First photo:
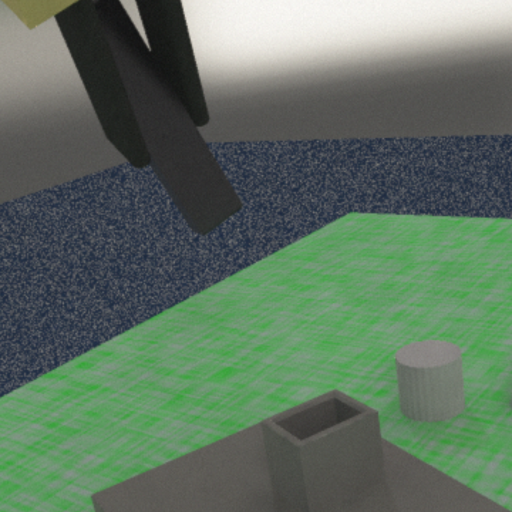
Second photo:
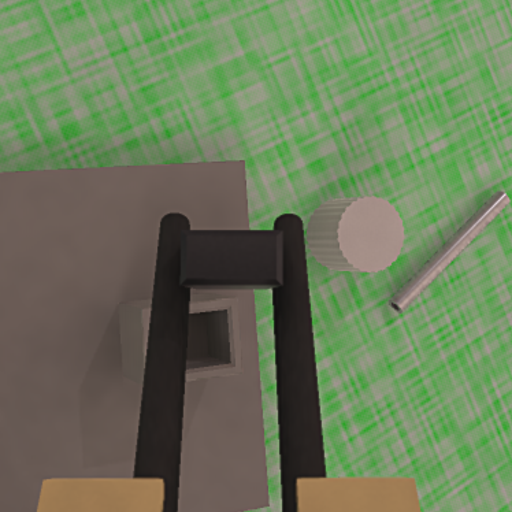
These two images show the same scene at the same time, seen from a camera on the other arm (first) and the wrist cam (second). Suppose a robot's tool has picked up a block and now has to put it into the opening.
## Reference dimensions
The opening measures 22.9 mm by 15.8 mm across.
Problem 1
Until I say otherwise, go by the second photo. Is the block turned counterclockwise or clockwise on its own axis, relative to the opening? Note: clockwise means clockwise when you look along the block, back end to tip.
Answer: Clockwise

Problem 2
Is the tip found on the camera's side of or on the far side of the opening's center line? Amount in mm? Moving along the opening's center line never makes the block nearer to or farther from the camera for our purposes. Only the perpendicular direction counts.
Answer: Camera's side, 16.8 mm

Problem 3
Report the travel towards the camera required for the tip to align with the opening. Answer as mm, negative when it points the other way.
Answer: -16.8

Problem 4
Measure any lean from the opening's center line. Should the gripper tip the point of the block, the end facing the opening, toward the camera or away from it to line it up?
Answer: Toward the camera

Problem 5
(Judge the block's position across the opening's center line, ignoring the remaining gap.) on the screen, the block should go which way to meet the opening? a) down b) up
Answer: a

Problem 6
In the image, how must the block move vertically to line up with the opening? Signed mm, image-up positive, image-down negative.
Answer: -19.1 mm

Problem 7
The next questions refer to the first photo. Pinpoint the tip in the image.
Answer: x=219, y=220

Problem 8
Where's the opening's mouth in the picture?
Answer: x=318, y=415

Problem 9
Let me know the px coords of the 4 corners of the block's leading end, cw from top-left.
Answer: x=197, y=232, x=232, y=206, x=241, y=208, x=205, y=235

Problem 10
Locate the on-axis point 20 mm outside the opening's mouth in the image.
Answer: x=309, y=357

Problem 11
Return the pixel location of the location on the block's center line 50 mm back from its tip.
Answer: x=125, y=70

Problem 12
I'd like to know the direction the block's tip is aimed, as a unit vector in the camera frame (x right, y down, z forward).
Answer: [0.48, 0.76, 0.43]

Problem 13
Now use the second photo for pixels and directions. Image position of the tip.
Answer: x=231, y=270

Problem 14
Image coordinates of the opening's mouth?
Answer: x=193, y=341

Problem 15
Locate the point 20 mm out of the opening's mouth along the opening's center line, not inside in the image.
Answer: x=217, y=348

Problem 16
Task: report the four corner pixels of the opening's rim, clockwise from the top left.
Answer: x=152, y=318, x=228, y=309, x=232, y=363, x=156, y=374

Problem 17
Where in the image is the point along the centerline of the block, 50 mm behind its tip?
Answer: x=231, y=262

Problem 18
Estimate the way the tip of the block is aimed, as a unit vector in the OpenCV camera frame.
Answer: [-0.04, 0.10, 0.99]

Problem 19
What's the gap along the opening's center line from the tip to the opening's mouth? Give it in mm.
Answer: 62.2 mm

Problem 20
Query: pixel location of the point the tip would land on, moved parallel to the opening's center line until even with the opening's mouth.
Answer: x=151, y=264

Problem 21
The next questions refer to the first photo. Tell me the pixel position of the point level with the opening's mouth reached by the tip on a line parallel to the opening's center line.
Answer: x=252, y=403

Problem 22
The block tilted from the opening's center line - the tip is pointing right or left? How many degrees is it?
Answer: Right, 21°

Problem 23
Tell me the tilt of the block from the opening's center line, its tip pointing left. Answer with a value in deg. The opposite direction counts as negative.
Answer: -21
